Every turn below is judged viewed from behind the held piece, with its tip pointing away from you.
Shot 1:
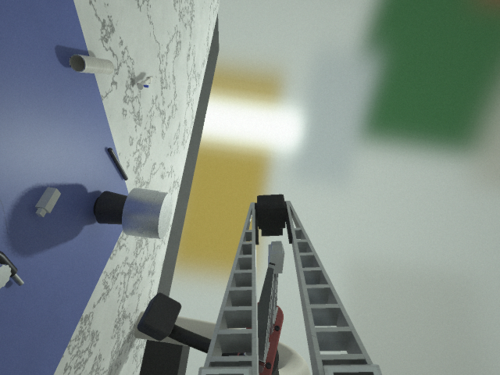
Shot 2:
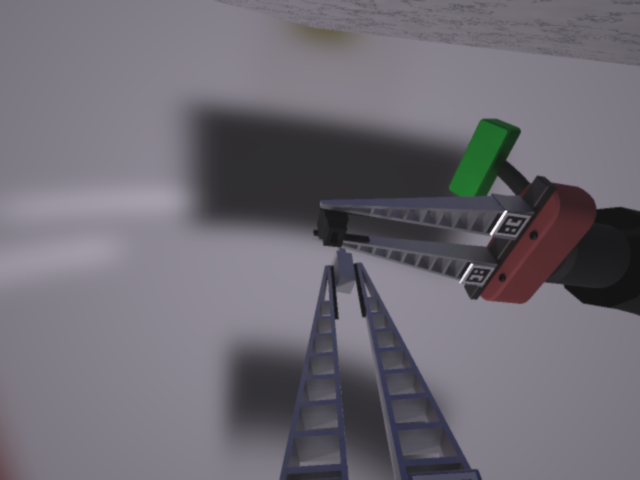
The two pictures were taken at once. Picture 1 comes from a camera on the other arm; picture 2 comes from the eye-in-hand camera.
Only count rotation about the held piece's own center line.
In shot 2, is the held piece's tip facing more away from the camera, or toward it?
away

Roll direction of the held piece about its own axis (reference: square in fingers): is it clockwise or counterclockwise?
clockwise

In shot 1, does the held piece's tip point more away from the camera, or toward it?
toward
